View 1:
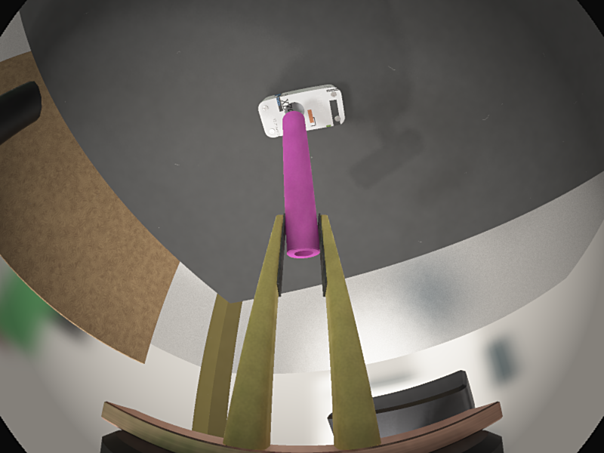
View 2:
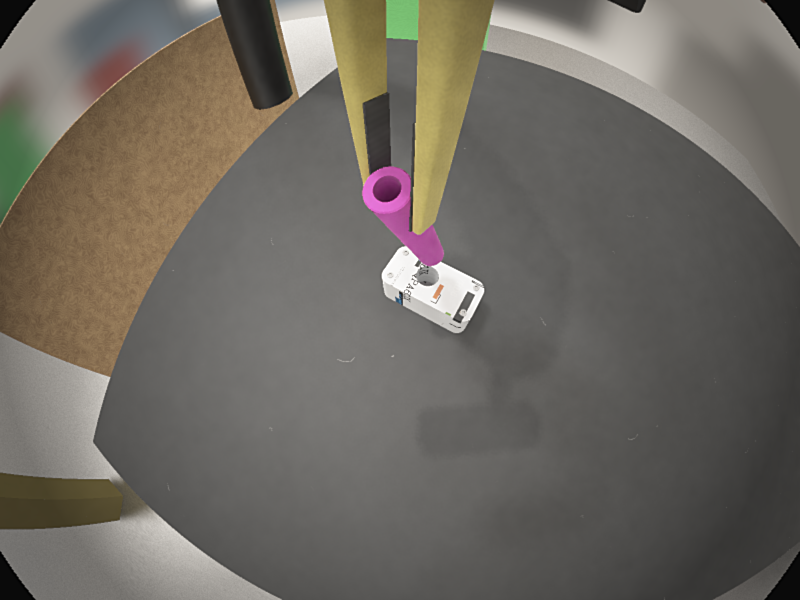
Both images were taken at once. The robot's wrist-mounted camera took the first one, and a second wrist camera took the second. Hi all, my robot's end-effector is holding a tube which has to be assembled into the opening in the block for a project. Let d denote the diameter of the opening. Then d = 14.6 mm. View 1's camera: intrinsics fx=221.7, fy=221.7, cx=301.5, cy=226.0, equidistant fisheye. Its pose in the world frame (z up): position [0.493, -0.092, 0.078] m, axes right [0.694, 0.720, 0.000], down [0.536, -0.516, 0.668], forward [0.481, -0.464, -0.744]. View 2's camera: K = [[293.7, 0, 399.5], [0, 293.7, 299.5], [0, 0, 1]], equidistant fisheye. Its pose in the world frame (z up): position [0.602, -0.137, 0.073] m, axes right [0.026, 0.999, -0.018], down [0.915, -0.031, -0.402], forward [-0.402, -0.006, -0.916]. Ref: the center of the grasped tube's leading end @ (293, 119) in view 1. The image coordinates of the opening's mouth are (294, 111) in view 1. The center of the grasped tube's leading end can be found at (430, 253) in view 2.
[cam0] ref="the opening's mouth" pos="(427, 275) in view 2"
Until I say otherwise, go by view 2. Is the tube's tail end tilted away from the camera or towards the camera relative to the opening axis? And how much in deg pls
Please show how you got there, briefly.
Tip at (430, 253)
50 mm back along its center line: (413, 226)
If it were straight, that would be at (439, 187)
The difference has a component of 34.8 px towards the camera
At about 1.86 px/mm, that's 34.8 / 1.86 = 18.7 mm
Its tail end leans asin(18.7 / 50) = 22° that way, so its tip points away from the camera
So: towards, 22°
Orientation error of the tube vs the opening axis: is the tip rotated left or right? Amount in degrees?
right, 9°
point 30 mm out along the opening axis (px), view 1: (293, 121)
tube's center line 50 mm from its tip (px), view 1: (298, 182)
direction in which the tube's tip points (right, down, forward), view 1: [-0.07, -0.91, 0.41]
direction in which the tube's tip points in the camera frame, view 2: [0.24, 0.05, 0.97]
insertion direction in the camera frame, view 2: [0.02, 0.40, 0.92]
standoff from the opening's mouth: 26.0 mm
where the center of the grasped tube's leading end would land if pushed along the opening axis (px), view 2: (427, 276)
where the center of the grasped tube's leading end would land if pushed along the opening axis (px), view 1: (294, 111)
